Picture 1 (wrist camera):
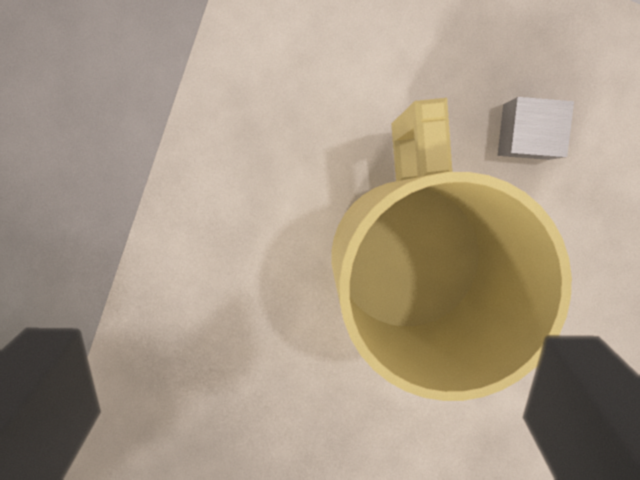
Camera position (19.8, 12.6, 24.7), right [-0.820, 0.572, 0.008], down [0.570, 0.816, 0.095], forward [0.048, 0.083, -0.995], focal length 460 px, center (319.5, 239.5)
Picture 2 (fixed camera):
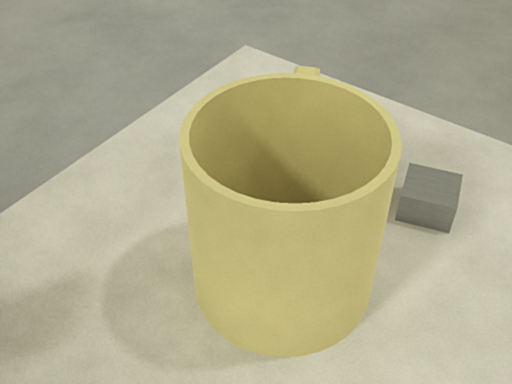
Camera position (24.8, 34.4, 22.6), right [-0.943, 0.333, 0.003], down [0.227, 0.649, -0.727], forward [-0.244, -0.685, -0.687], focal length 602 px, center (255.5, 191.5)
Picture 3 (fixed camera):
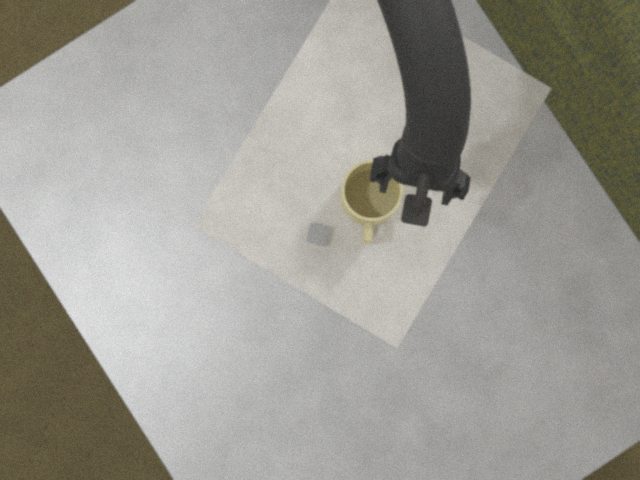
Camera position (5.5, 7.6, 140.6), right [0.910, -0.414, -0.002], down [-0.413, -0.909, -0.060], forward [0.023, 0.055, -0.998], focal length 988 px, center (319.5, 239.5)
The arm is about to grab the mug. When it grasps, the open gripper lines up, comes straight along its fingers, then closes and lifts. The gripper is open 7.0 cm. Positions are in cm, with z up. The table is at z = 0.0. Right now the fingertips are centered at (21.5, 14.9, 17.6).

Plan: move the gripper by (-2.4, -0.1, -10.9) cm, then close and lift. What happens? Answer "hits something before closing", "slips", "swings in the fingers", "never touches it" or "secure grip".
secure grip
